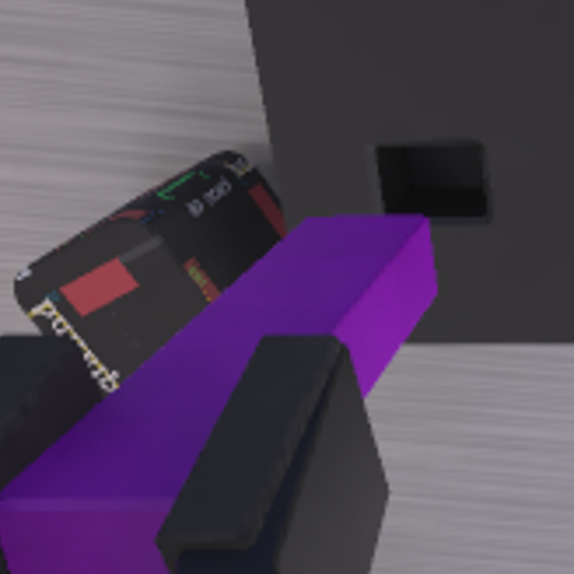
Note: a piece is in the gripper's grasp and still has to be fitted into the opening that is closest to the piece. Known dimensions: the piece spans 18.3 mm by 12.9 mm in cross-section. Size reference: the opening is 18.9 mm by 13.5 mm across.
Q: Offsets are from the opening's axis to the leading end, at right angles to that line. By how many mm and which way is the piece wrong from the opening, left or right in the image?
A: 1 mm right
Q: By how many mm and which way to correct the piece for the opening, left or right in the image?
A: 1 mm left
